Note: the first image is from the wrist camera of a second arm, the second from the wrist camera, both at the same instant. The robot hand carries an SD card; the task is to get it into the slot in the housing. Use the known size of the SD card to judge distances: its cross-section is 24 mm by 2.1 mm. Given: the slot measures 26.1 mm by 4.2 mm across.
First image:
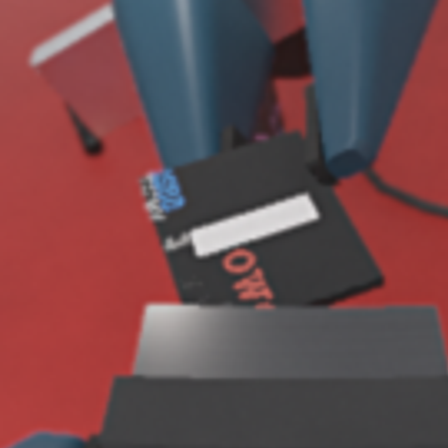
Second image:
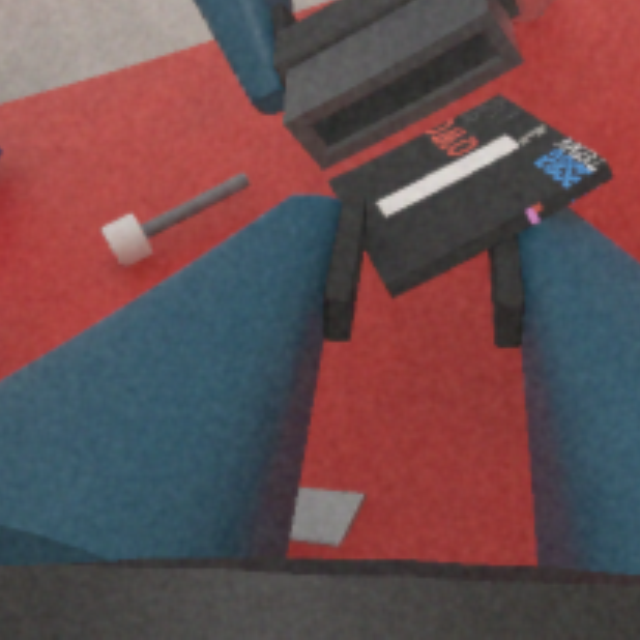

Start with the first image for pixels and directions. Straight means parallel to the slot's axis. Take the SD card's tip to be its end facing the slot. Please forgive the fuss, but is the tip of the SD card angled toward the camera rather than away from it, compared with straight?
No
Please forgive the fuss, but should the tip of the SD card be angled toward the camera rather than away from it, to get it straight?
Yes
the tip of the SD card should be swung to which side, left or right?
left
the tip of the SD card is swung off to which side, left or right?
right
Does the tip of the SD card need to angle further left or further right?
Further left
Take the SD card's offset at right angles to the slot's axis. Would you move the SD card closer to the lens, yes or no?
Yes
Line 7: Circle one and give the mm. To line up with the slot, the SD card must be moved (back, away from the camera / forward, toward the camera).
Forward, toward the camera, 2 mm
